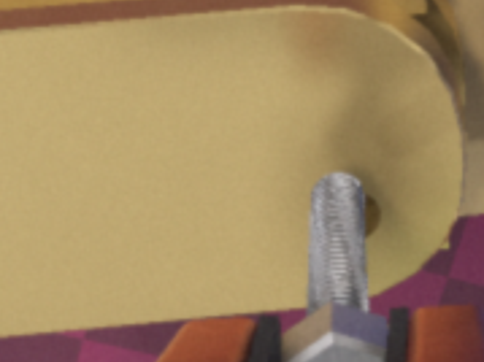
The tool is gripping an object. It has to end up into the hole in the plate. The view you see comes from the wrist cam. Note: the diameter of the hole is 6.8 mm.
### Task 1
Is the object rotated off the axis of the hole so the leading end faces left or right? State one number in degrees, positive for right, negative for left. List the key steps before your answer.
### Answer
Leading end at (336, 194)
20 mm back along its center line: (337, 302)
If it were straight, that would be at (316, 302)
The difference has a component of 21.1 px right
At about 10.36 px/mm, that's 21.1 / 10.36 = 2.0 mm
Its back end leans asin(2.0 / 20) = 6° that way, so its leading end points left
Answer: -6
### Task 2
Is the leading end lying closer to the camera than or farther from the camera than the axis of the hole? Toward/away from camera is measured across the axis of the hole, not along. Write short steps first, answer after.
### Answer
Leading end at (336, 194), hole at (352, 216)
Gap along the axis ≈ 5.5 mm
Pushed straight in, it lands at (341, 169)
Its miss has a component of 44.2 px closer to the camera
Scale that way ≈ 7.54 px/mm
Offset = 44.2 / 7.54 = 5.9 mm
Answer: Closer
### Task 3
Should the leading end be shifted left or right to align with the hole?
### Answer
Right
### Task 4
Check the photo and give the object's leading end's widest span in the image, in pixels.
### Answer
52 px
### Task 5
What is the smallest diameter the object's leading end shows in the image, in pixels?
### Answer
45 px
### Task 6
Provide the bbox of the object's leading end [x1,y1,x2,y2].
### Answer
[311, 171, 362, 216]
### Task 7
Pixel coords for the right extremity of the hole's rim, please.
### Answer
(380, 219)
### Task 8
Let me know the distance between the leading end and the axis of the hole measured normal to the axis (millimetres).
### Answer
6.3 mm
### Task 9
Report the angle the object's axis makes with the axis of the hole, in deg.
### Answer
6°
